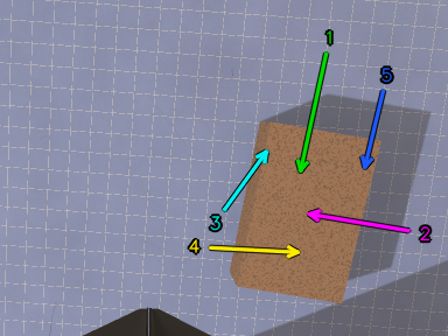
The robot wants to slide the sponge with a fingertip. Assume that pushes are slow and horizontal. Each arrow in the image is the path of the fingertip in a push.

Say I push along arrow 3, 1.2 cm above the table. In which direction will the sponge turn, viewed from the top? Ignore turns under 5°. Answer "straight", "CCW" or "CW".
CW

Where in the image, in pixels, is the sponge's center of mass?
(300, 210)

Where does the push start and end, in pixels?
From (224, 209) to (266, 151)
